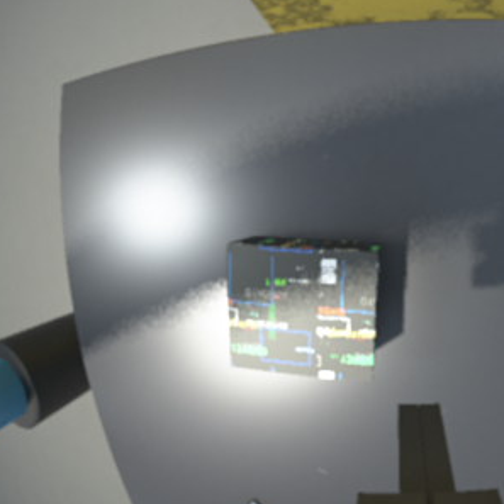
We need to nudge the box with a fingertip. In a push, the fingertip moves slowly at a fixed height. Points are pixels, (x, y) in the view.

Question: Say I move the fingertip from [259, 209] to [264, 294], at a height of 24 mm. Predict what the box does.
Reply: It slides, and turns counterclockwise by about 25° (seen from above).
